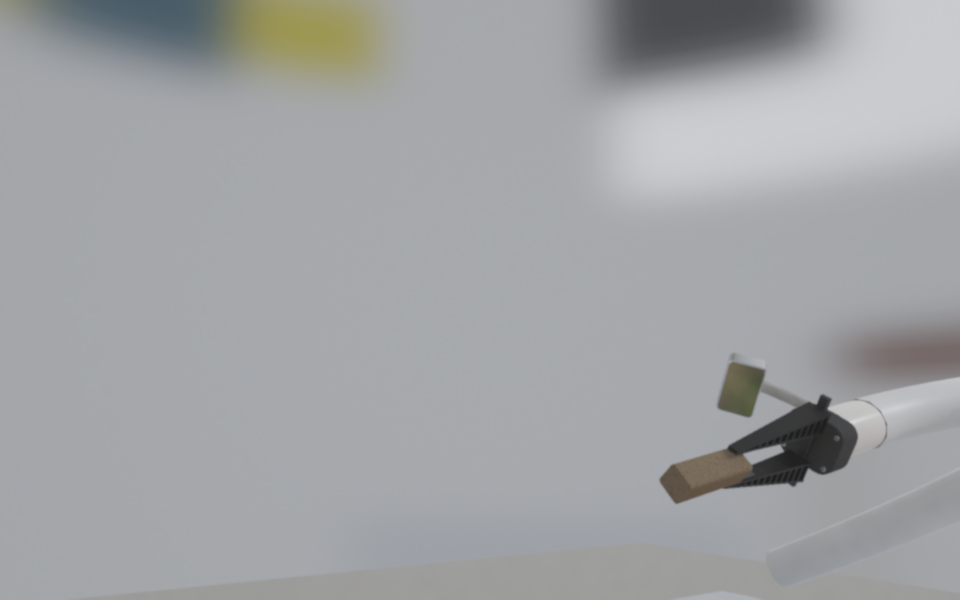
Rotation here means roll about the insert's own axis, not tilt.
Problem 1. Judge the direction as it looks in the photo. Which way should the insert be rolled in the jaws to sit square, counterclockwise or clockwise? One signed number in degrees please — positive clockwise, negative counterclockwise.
-20

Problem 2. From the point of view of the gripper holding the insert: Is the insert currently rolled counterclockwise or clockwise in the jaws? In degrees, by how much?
20° counterclockwise
